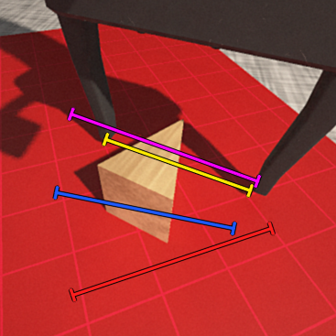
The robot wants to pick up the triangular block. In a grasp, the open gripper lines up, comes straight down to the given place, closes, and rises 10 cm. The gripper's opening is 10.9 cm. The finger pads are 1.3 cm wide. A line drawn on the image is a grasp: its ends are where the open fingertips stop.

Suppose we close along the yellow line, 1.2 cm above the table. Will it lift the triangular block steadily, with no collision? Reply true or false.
true
